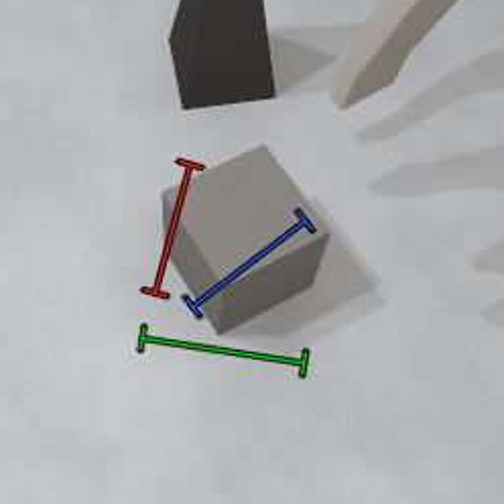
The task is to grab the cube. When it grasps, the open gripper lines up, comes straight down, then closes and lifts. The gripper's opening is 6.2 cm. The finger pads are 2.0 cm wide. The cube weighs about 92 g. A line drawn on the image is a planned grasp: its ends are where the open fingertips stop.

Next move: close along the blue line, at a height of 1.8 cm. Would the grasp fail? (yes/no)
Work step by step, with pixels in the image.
Open fingertips: (192, 306) and (305, 221)
Way in: clear.
The fingers overlap it by 2.9 cm from their tips.
Width at the pads: 5.0 cm
Once gripped, the pads press on it about 10° from head-on.
Weight: about 92 g
Center of mass: (240, 241), 0.8 cm horizontally from the middle of where it's gripped
The pads can hold that.
Answer: no
